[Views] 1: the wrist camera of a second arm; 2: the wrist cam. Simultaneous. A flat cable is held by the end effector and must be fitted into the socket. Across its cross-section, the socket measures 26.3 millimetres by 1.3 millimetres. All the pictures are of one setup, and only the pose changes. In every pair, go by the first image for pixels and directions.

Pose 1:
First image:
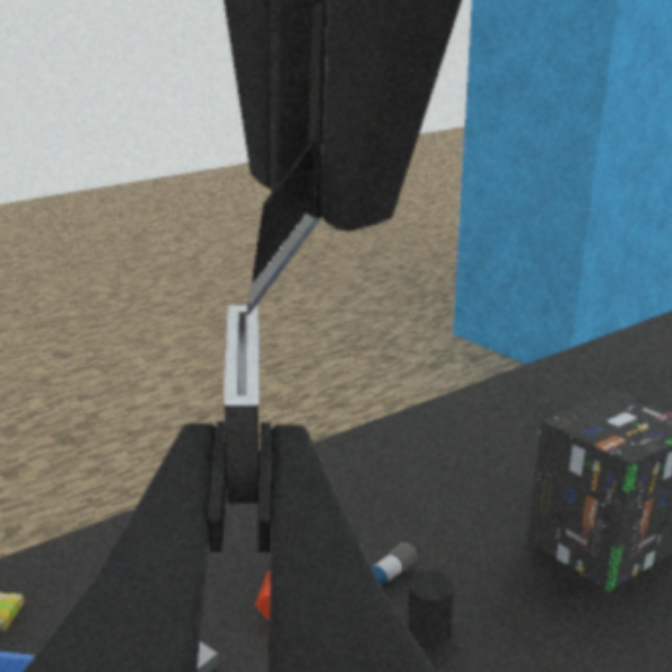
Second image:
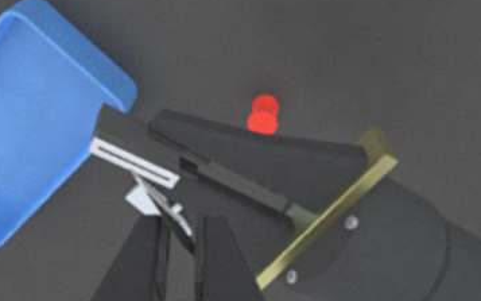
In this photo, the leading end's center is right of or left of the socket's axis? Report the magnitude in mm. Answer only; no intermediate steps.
right, 8.3 mm

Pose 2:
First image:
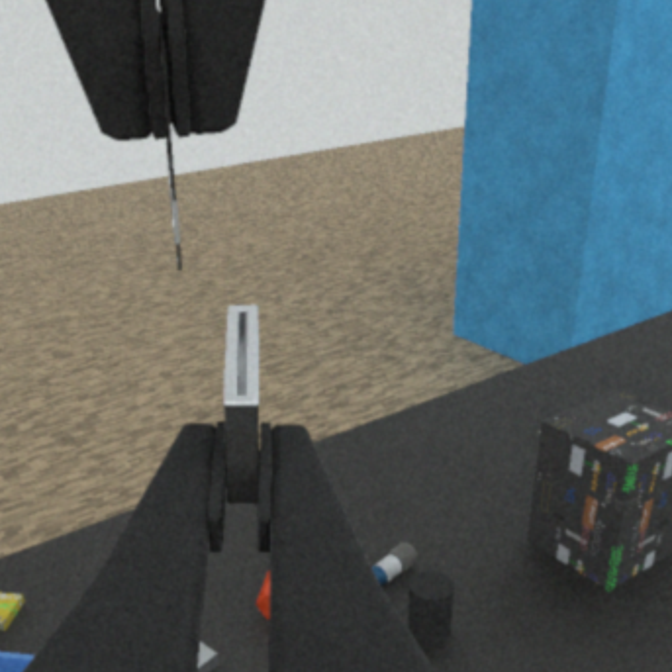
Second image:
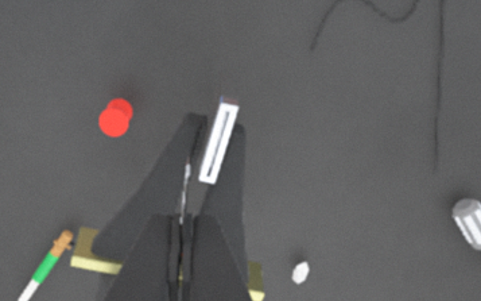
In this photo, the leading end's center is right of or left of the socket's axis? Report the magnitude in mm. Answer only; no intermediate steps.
left, 9.8 mm

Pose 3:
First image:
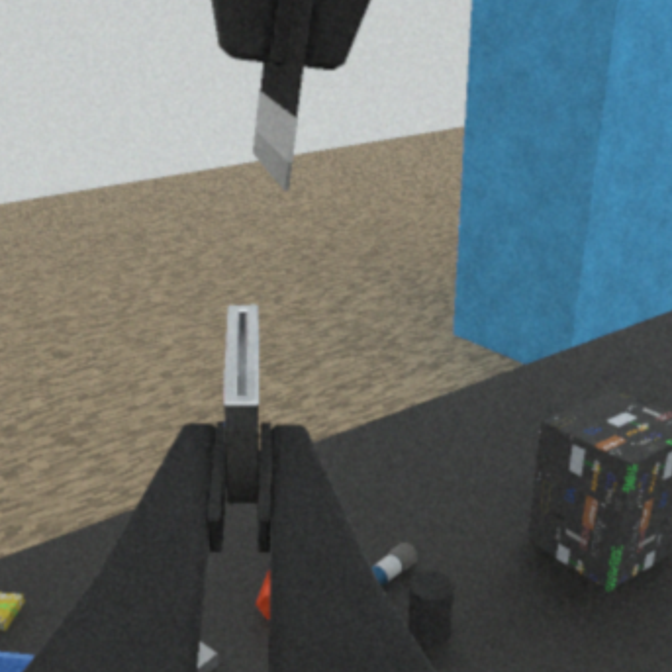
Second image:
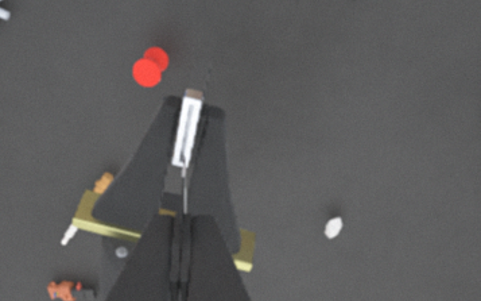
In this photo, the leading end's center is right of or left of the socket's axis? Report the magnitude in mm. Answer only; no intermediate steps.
right, 4.8 mm

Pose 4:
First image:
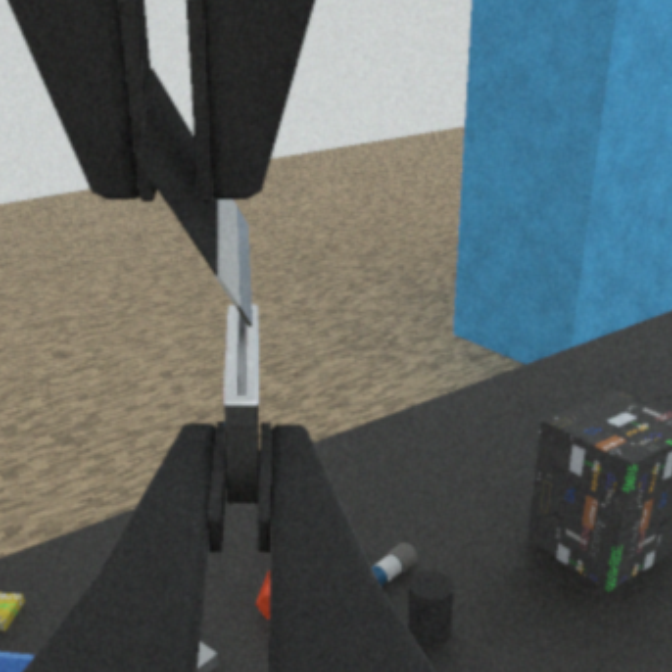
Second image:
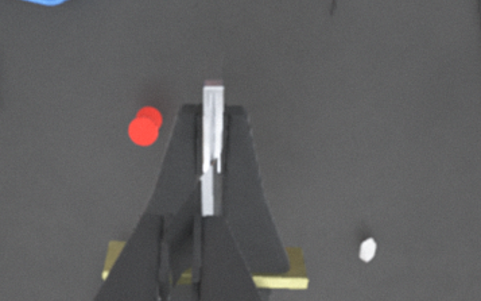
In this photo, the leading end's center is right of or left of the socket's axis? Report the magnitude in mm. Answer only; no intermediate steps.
right, 1.4 mm
